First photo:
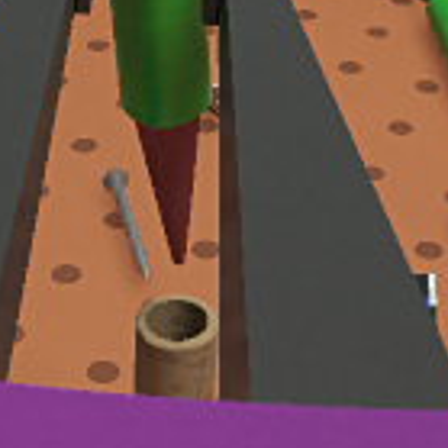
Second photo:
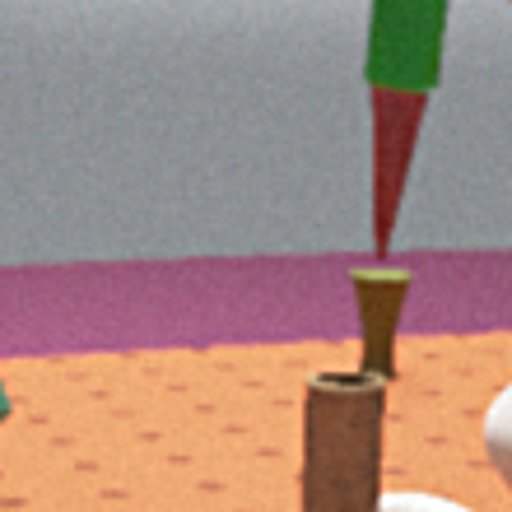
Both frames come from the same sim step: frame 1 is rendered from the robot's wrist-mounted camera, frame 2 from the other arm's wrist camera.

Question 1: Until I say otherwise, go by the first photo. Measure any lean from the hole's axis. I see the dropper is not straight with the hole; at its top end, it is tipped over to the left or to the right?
It is tipped to the left.

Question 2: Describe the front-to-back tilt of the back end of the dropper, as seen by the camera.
Leaning toward the camera

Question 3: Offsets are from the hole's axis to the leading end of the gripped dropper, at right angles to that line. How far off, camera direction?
8 mm too close to the camera.
